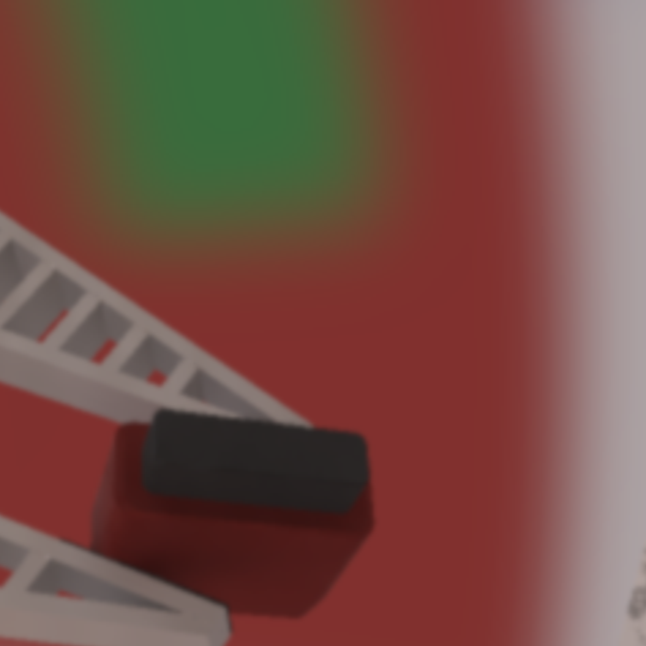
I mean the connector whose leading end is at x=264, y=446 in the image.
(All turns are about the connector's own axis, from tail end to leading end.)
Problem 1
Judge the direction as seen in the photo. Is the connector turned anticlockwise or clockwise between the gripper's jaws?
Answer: Anticlockwise
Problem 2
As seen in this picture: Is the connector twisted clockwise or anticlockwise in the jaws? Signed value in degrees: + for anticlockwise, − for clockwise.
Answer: 31
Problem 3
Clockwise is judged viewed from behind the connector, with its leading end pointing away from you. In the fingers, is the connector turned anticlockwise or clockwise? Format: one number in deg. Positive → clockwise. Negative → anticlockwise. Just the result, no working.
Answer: 31
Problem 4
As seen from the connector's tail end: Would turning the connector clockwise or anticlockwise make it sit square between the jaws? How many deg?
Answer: 31° anticlockwise
